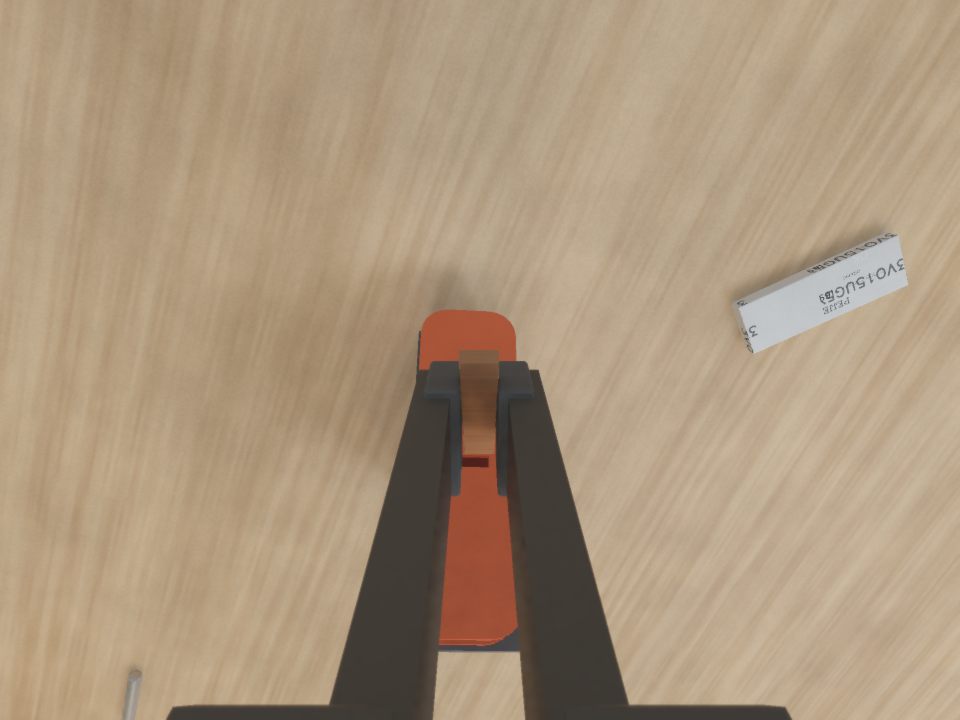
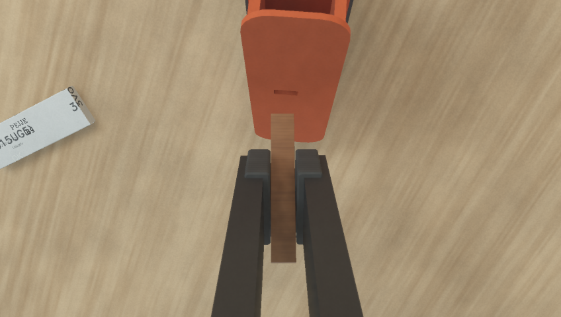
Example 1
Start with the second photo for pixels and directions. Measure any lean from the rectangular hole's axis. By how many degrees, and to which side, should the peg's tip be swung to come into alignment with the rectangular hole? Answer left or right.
5 degrees, right
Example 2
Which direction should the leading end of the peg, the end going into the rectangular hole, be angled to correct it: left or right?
right
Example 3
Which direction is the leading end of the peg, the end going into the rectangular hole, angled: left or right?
left
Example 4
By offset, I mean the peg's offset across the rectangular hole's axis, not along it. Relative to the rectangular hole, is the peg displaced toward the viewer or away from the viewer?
Away from the viewer
